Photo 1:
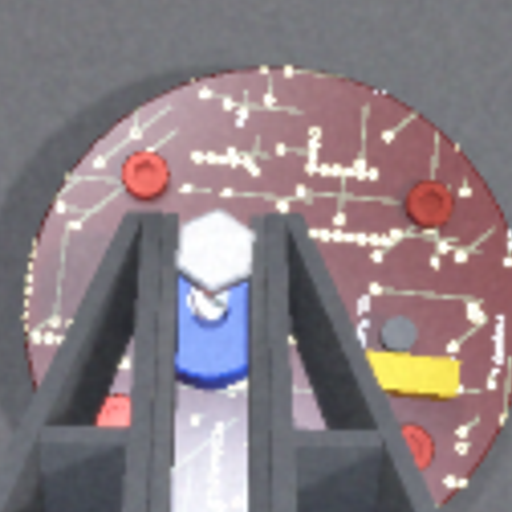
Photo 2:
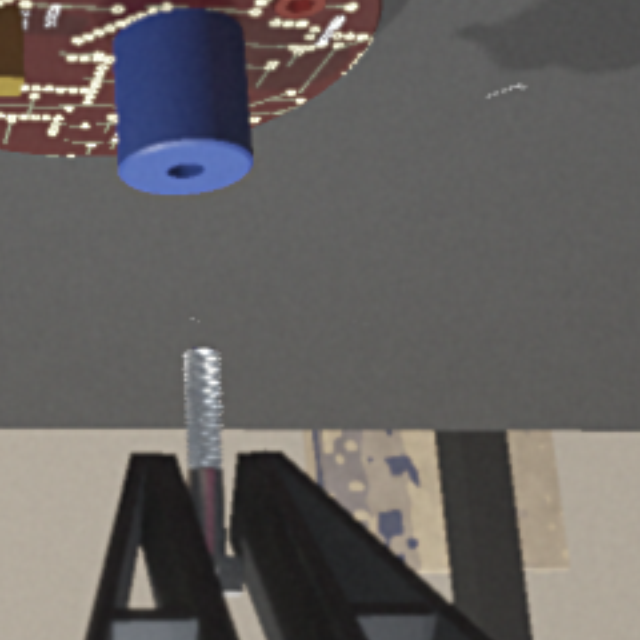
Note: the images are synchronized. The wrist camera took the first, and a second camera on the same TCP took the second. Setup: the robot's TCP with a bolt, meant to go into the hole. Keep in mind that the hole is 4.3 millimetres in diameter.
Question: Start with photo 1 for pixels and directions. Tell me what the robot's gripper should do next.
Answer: Move the bolt 0.0017 m toward the top of the picture. Then guide it straight in.
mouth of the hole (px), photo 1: [210, 311]
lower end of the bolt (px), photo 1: [207, 299]
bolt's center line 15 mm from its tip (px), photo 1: [211, 271]
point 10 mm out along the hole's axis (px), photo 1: [210, 298]
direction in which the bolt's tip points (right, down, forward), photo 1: [-0.04, 0.19, 0.98]
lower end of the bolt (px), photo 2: [201, 351]
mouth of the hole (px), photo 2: [185, 171]
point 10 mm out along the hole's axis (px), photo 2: [190, 256]
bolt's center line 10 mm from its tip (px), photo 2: [204, 445]
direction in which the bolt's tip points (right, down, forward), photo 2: [0.01, -0.98, 0.21]
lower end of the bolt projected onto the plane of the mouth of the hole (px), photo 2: [190, 165]
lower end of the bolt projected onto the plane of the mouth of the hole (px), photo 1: [207, 326]
